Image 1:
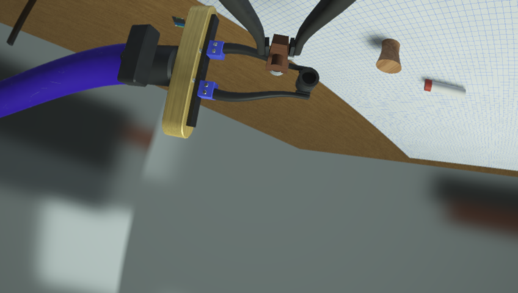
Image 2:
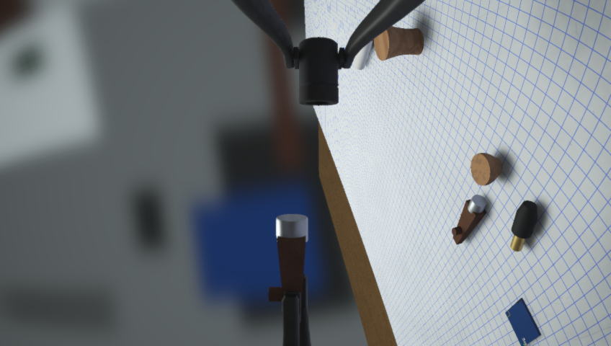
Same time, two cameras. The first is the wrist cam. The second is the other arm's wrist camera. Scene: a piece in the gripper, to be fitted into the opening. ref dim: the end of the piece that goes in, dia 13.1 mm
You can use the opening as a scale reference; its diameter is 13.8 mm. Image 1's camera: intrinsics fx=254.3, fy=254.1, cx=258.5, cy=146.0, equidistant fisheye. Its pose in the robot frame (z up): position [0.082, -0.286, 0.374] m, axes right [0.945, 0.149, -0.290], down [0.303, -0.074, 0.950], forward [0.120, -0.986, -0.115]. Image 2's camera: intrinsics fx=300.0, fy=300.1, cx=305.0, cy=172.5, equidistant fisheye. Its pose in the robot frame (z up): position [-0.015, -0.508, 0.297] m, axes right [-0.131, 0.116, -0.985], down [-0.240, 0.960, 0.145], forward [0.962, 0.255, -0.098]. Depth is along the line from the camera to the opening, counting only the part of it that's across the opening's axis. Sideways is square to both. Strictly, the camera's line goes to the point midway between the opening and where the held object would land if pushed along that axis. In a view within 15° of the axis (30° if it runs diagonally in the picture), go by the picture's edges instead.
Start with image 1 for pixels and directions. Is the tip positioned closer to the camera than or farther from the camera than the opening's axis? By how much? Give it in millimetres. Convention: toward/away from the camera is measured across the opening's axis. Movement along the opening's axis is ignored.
17.9 mm closer
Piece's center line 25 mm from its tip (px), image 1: [278, 56]
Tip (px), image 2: [291, 217]
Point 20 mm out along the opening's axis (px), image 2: [318, 142]
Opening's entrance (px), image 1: [309, 77]
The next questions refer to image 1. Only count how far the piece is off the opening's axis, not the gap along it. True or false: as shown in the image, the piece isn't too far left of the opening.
False
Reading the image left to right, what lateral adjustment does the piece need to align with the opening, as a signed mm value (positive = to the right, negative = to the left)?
+27.8 mm
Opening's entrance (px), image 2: [318, 103]
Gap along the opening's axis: 50.7 mm
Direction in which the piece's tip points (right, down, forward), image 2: [0.00, -1.00, -0.09]
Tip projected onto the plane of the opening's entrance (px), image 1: [275, 83]
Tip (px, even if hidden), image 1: [277, 67]
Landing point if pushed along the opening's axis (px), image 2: [291, 92]
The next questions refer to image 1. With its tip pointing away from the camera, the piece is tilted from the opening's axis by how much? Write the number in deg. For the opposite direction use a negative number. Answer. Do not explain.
0
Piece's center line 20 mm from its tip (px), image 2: [292, 262]
